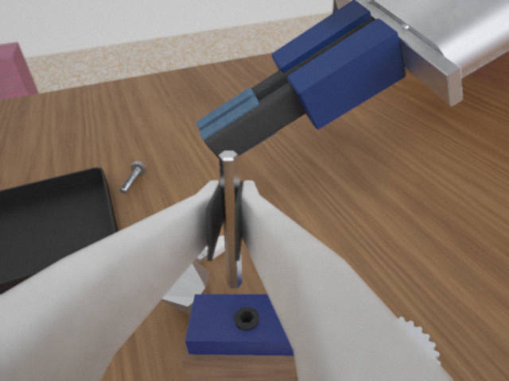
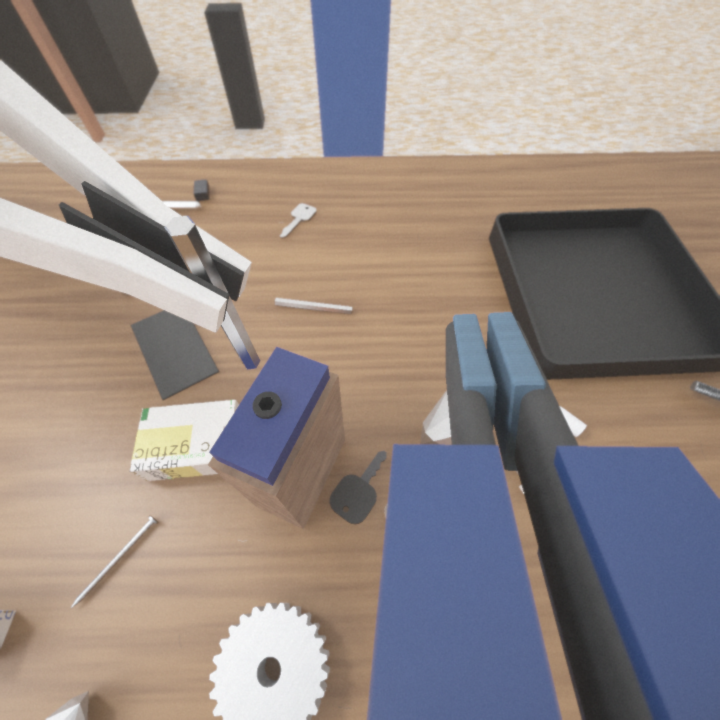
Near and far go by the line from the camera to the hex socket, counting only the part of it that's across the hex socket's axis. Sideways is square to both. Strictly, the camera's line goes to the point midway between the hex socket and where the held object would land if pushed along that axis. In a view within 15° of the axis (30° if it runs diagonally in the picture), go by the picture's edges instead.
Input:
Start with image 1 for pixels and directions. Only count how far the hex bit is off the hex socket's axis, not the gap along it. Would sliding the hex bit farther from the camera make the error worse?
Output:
No
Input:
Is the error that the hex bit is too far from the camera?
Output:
No
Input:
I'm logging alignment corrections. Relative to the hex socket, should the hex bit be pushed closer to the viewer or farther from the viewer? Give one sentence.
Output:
It should be pushed farther from the viewer.
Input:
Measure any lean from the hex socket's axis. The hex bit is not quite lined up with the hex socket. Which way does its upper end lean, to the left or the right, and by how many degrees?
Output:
To the right, 3°
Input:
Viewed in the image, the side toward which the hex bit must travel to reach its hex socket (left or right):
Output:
Right
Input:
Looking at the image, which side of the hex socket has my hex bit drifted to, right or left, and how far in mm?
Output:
Left, 4 mm
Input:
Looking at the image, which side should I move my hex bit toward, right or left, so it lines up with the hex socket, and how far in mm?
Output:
Right, 4 mm
